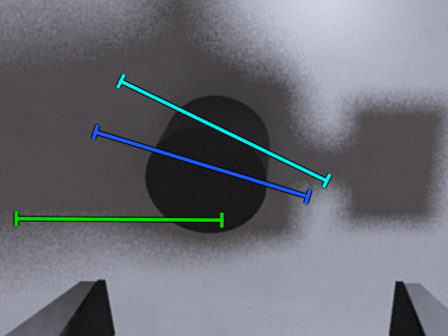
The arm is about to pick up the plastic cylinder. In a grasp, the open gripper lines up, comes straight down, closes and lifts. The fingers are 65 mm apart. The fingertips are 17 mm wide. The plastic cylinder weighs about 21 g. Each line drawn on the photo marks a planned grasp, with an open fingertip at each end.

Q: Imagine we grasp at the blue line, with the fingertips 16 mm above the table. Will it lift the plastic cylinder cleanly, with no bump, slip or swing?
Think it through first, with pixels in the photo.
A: Open fingertips: (95, 132) and (307, 196)
Way in: clear.
The fingers overlap it by 9 mm from their tips.
Width at the pads: 33 mm
Once gripped, the pads press on it head-on.
Weight: about 21 g
Center of mass: (212, 162), 1 mm horizontally from the middle of where it's gripped
The pads can hold that.
Answer: Yes
